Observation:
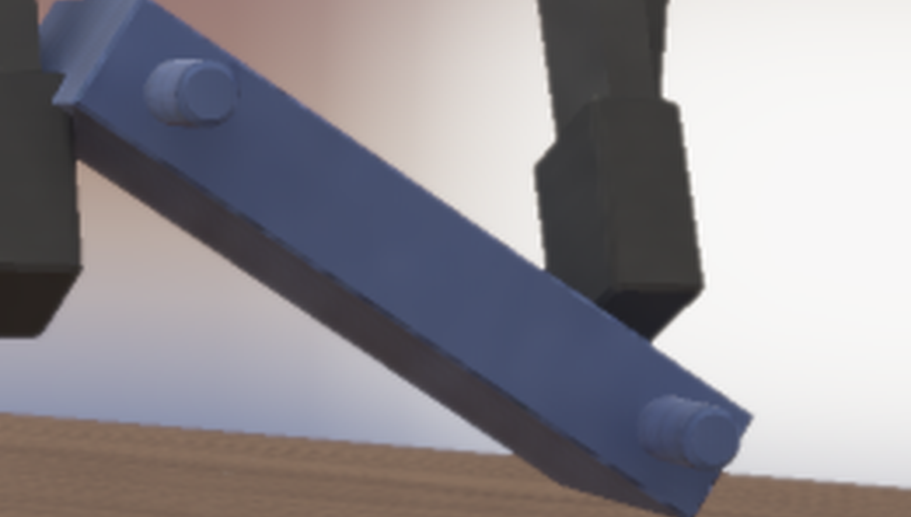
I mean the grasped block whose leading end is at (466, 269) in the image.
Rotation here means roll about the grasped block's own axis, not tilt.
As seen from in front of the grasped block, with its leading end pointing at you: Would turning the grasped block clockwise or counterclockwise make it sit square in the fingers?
Counterclockwise

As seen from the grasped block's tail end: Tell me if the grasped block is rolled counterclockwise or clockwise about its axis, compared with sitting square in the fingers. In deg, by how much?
Counterclockwise, 31°

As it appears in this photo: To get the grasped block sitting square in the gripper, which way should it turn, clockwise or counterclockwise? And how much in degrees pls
Counterclockwise, 31°

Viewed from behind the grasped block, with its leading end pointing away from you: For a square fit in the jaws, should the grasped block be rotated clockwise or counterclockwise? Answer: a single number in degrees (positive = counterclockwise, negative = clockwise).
-31
